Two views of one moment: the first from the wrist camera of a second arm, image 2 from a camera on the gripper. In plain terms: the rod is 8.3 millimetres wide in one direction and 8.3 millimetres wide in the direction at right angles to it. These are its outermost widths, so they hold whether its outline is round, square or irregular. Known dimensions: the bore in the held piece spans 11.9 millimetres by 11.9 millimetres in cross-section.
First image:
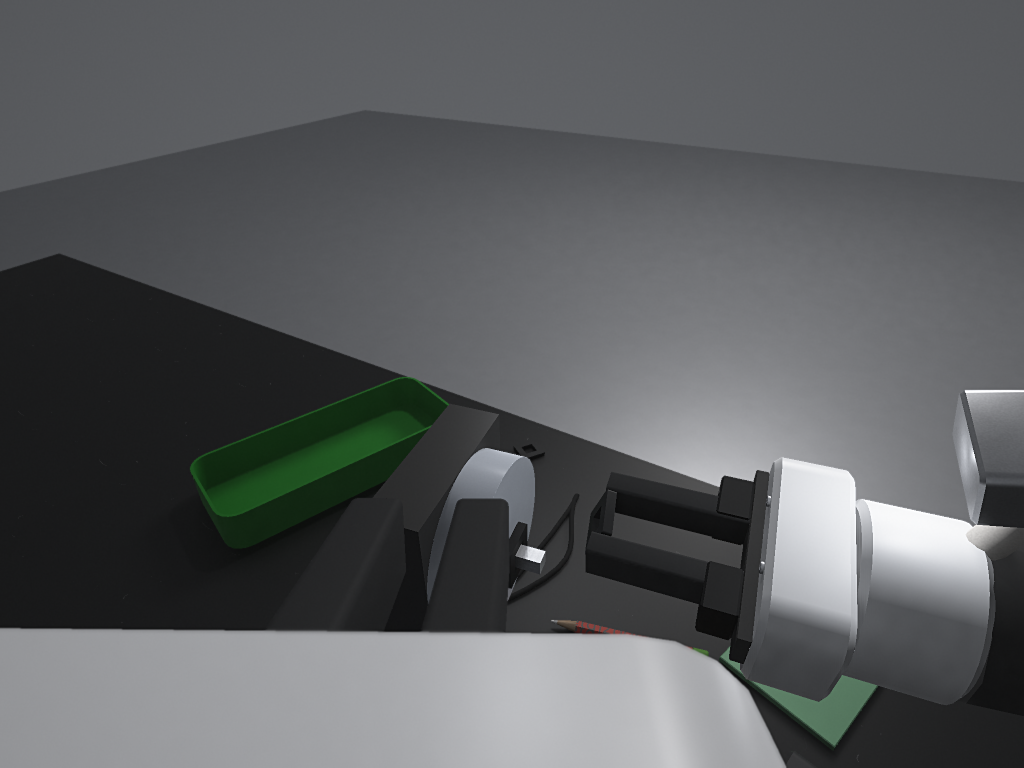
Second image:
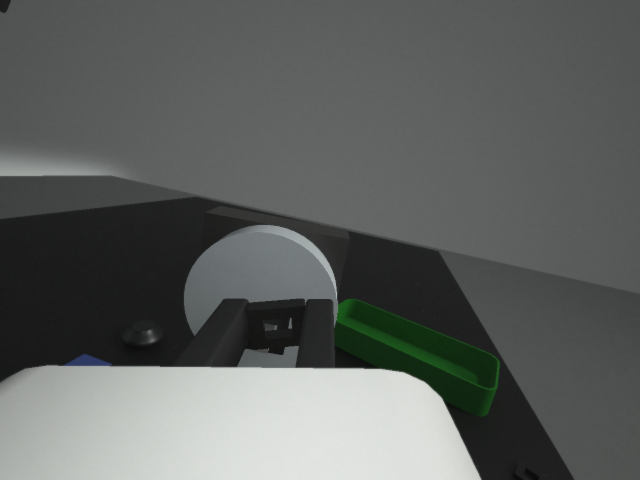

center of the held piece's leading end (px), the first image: (595, 521)
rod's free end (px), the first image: (542, 562)
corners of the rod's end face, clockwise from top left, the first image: (545, 551), (545, 562), (540, 574), (540, 563)
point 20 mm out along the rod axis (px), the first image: (580, 573)
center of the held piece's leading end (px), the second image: (277, 320)
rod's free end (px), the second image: (260, 345)
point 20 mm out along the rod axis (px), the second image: (252, 368)
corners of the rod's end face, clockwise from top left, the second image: (254, 337), (269, 339), (267, 353), (252, 350)
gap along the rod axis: 23.7 mm
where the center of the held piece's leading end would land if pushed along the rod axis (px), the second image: (285, 298)
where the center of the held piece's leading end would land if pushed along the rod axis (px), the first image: (549, 509)
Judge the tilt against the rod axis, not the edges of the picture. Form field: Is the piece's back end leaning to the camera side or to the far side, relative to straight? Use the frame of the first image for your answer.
The back end leans 21° to the far side.
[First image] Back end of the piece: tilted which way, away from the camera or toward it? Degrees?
Away from the camera, 21°
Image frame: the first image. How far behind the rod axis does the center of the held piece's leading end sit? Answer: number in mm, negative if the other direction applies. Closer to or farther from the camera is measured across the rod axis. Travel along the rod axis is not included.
-16.0
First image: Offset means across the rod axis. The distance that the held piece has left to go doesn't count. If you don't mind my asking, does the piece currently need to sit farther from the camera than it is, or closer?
farther
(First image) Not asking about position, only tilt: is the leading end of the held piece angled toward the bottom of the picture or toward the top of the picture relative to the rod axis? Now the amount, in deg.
3° up
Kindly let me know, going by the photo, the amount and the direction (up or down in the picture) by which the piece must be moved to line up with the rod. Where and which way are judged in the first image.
Down, 25.9 mm
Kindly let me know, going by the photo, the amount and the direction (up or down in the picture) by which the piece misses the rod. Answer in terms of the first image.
Up, 25.9 mm
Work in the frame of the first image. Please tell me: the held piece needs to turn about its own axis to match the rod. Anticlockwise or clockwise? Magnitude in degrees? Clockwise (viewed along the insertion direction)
11° clockwise
